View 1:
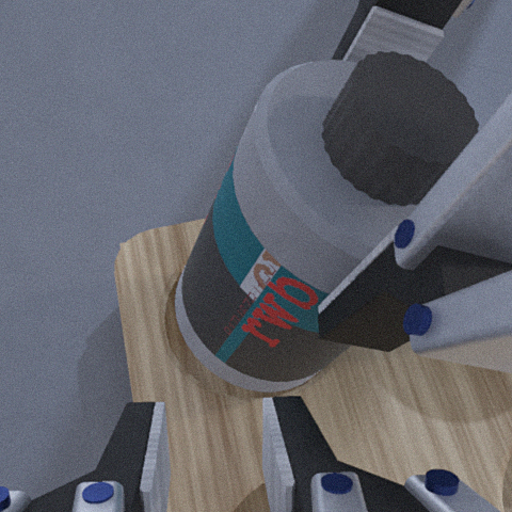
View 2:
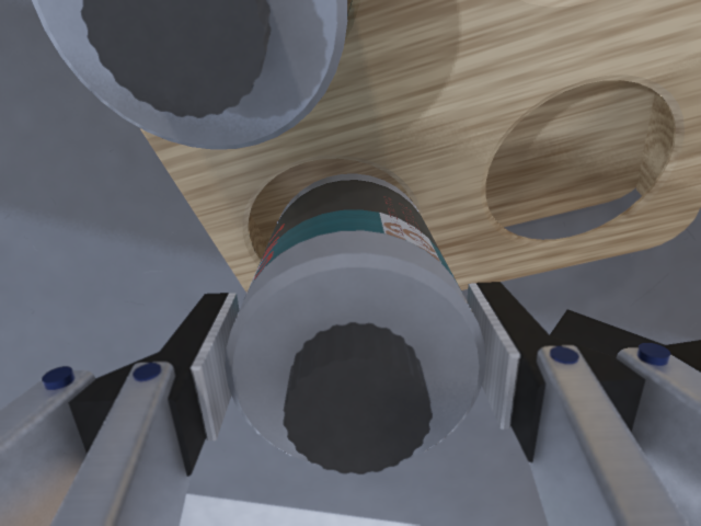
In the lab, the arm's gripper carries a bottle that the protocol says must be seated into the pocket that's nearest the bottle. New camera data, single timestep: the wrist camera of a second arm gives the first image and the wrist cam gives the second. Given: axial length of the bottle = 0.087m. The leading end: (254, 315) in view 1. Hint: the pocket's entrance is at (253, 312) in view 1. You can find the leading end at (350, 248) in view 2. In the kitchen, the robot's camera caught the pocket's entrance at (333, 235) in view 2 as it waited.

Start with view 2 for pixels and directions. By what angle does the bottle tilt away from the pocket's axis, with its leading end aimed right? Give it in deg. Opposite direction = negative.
+1

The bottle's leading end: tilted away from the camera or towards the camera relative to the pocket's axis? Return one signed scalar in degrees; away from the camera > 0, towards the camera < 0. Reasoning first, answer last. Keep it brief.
If it were straight, the bottle would be seen about 41° from end-on
It's seen about 22° from end-on
Its rear end leans 41 - 22 = 19° towards the camera, so its leading end points away from the camera
So: +19

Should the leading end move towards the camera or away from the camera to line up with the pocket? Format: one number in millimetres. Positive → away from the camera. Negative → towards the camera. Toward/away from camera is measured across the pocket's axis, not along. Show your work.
View 2: leading end at (350, 248), pocket at (333, 235)
View 1: leading end at (254, 315), pocket at (253, 312)
Let g be the gap along the axis, d the offset away from view 2's camera, and s the offset to the right in view 2
s ≈ 6.1 mm
In view 2 it looks 5.2 mm out along the axis: 0.63 g + 0.77 d - 0.02 s = 5.2
In view 1 it looks 0.5 mm across the axis (right is positive): -1.0 d + 0.02 s = 0.5
Solving: g = 8.9 mm, d = -0.4 mm
So: +0.4
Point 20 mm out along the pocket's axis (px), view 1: (254, 282)
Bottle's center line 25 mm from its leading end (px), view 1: (284, 276)
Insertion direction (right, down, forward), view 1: [0.06, 0.37, 0.93]
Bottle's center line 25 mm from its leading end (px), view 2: (352, 278)
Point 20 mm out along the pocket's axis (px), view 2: (335, 271)
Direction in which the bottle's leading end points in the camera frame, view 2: [-0.01, -0.40, 0.92]
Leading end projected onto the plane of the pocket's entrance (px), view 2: (349, 233)
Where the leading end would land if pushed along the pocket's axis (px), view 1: (254, 327)
